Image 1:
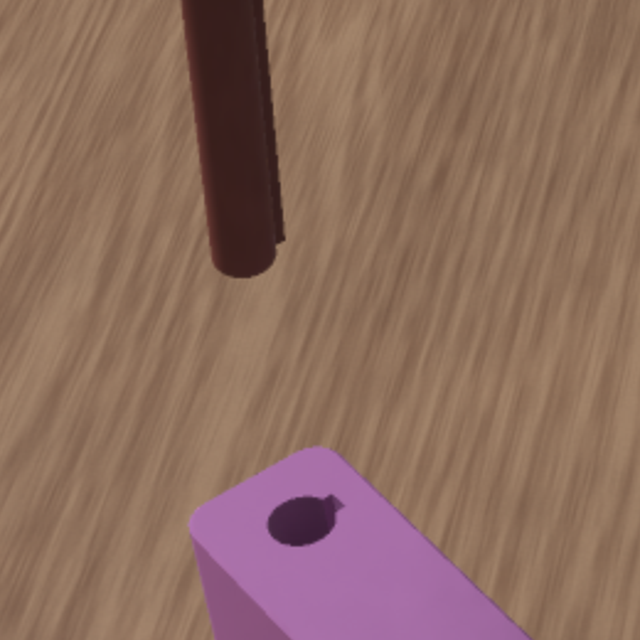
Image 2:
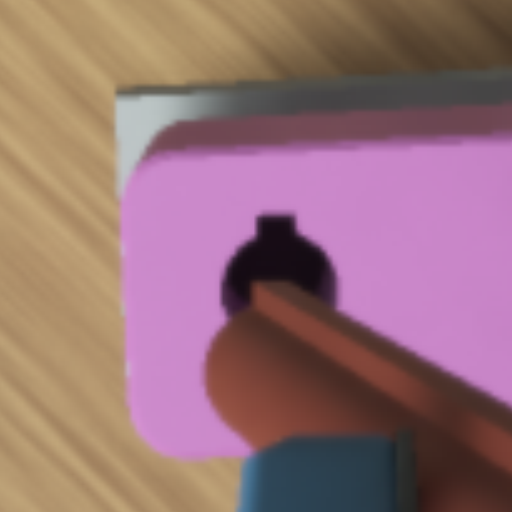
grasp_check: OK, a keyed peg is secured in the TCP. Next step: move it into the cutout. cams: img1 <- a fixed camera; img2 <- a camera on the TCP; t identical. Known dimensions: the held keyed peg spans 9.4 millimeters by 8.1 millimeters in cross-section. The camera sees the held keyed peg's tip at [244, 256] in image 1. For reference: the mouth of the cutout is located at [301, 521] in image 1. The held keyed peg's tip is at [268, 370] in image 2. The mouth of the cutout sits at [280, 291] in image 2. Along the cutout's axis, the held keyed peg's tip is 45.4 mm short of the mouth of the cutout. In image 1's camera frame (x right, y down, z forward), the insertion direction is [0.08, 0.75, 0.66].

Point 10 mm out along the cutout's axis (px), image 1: [291, 467]
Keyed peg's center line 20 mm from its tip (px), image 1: [232, 145]
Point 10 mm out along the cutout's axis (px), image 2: [282, 305]
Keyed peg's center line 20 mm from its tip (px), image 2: [335, 421]
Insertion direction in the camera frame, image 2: [0.00, 0.13, 0.99]
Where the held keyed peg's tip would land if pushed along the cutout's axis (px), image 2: [259, 290]
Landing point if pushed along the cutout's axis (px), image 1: [296, 514]
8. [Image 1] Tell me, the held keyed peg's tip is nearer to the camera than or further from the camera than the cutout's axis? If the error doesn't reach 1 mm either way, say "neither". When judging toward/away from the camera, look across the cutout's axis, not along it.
Further
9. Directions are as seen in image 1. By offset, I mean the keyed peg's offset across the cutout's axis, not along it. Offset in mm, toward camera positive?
-1 mm
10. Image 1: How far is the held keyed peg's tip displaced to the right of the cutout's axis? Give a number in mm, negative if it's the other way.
-1
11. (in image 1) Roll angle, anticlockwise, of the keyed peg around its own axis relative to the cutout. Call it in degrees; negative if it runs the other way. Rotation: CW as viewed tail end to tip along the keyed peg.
-3
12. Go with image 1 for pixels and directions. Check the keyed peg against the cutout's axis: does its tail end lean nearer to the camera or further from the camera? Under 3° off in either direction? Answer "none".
Nearer
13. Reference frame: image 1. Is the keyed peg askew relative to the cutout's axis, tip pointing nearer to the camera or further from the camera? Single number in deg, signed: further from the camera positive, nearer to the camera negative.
9
